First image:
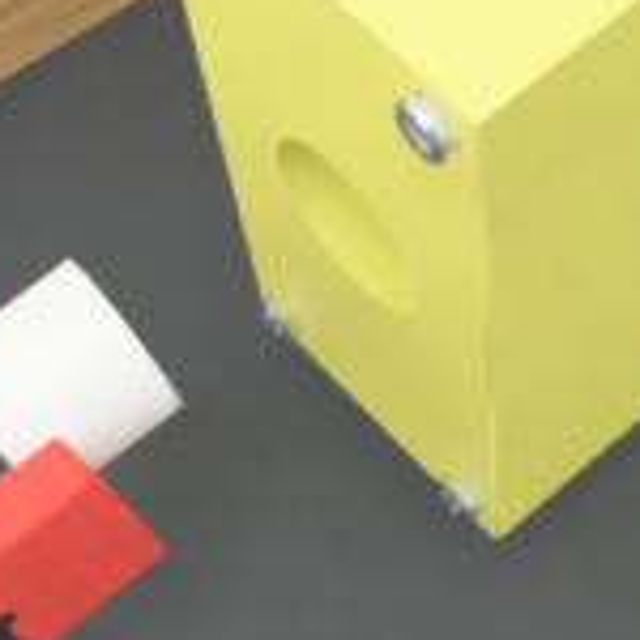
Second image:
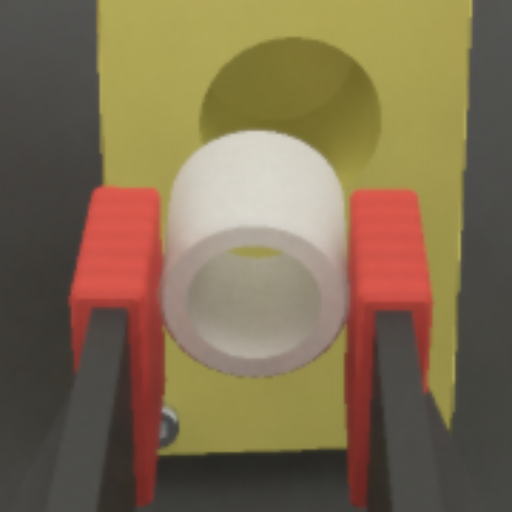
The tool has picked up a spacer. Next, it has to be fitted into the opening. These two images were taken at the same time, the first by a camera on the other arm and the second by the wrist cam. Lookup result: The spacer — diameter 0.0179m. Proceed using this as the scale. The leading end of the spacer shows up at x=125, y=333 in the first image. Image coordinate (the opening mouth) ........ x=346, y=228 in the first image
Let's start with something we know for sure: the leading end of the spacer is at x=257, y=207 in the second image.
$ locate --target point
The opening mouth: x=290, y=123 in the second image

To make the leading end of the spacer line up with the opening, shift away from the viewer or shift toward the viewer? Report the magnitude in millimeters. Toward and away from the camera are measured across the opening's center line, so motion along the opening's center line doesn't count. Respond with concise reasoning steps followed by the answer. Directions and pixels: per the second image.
The second image: leading end at x=257, y=207, opening at x=290, y=123
The first image: leading end at x=125, y=333, opening at x=346, y=228
Let g be the gap along the axis, d the offset away from the second image's camera, and s the offset to the right in the second image
s ≈ -5.1 mm
In the second image it looks 7.8 mm out along the axis: 0.4 g + 0.91 d + 0.03 s = 7.8
In the first image it looks 23.6 mm out along the axis: 0.96 g + 0.23 d - 0.17 s = 23.6
Solving: g = 24.1 mm, d = -1.9 mm
Answer: away, 1.9 mm
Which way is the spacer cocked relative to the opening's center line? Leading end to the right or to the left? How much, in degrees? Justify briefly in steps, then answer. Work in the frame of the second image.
Leading end at x=257, y=207
10 mm back along its center line: x=255, y=263
If it were straight, that would be at x=262, y=254
The difference has a component of 8.6 px to the left
At about 10.4 px/mm, that's 8.6 / 10.4 = 0.8 mm
Its rear end leans asin(0.8 / 10) = 5° that way, so its leading end points to the right
Answer: right, 5°
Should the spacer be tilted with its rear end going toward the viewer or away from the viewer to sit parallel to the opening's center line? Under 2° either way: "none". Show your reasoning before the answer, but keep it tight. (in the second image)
If it were straight, the spacer would be seen about 27° from end-on
It's seen about 32° from end-on
Its rear end leans 32 - 27 = 5° away from the viewer, so its leading end points toward the viewer
Answer: toward
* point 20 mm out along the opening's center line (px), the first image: x=194, y=348
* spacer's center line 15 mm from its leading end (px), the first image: x=3, y=426
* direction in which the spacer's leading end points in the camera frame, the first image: [0.78, -0.62, 0.11]
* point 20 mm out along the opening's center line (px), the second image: x=304, y=198
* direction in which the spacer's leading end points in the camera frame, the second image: [0.00, -0.39, 0.92]
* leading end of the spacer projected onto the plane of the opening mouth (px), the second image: x=246, y=114
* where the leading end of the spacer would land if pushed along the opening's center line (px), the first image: x=311, y=189
